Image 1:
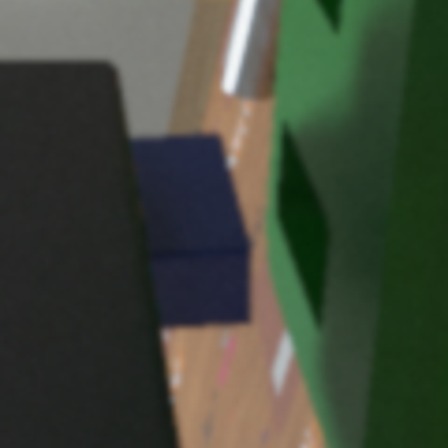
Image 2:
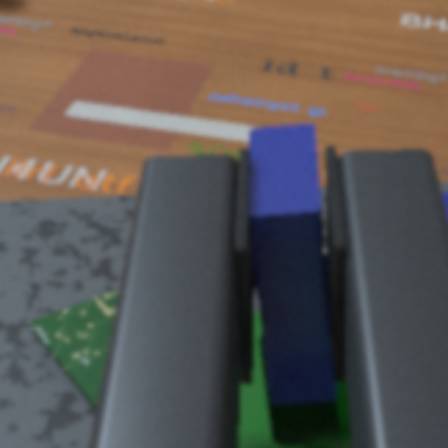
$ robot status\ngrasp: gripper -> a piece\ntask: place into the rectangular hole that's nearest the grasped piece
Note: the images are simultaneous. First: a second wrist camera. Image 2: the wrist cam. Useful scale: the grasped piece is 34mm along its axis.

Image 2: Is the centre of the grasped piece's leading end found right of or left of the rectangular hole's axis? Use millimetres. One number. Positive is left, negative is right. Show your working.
Leading end at [301, 349], rectangular hole at [305, 382]
Gap along the axis ≈ 7.0 mm
Pushed straight in, it lands at [302, 382]
Its miss has a component of 2.9 px left
Scale that way ≈ 6.24 px/mm
Offset = 2.9 / 6.24 = 0.5 mm
Answer: 0.5
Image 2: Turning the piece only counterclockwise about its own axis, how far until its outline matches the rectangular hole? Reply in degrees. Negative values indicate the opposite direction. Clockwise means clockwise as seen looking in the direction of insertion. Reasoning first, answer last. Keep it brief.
Across its leading end, its midline runs from [270, 351] to [332, 347]
Matched to the rectangular hole, that would run from [270, 353] to [332, 344]
So it's rolled about 6° clockwise
Answer: 6
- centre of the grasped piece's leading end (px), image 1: [234, 223]
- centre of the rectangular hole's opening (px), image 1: [300, 219]
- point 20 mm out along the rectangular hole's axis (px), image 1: [114, 221]
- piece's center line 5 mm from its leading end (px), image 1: [188, 226]
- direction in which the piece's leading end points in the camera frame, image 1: [1.00, -0.06, -0.02]
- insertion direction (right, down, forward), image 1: [1.00, -0.01, 0.00]
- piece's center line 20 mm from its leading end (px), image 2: [291, 247]
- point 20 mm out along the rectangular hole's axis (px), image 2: [303, 283]
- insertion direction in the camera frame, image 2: [0.03, 0.87, 0.50]
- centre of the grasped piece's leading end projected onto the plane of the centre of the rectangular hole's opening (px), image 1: [300, 223]
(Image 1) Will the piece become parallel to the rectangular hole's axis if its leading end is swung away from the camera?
yes
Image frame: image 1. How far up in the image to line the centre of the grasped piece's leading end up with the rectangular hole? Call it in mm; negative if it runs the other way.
0.4
